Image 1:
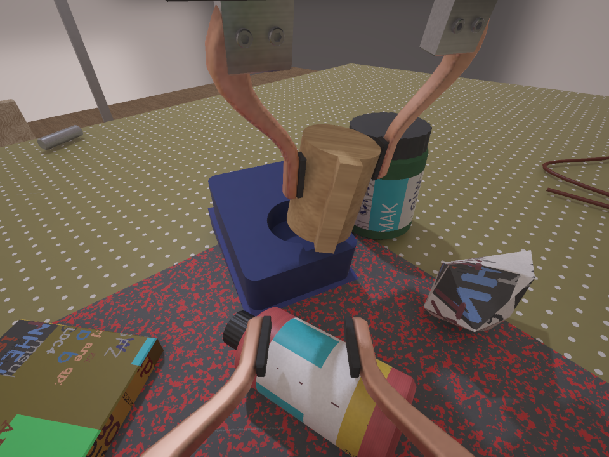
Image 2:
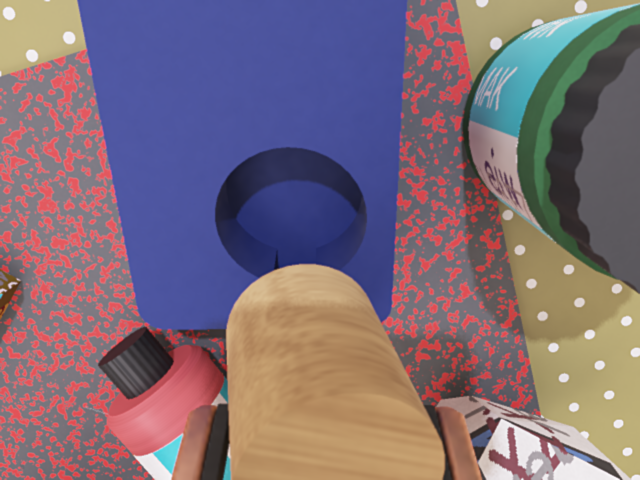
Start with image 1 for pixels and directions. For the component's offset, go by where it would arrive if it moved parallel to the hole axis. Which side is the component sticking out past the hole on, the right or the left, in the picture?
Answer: right
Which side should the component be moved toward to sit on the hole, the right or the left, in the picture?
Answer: left
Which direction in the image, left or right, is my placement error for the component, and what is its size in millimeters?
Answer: Right, 11.2 mm
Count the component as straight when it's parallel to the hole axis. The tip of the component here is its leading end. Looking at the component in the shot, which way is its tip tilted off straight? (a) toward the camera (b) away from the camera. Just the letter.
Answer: a
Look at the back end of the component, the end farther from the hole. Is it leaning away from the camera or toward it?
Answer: Away
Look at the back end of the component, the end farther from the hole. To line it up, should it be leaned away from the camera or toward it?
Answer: Toward it
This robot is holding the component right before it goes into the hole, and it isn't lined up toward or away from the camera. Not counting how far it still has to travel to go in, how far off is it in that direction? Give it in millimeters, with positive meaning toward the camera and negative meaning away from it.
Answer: +15.3 mm
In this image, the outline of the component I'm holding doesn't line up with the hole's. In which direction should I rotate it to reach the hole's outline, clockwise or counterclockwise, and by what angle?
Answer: Counterclockwise, 22°.
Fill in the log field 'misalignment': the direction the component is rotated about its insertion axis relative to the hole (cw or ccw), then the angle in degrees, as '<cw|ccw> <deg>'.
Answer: cw 22
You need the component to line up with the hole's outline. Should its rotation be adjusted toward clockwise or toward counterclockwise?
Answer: It should be adjusted toward counterclockwise.
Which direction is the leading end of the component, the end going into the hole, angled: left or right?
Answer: left
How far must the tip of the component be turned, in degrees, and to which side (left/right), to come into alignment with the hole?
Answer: 7 degrees, right
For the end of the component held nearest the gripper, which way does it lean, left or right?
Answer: right
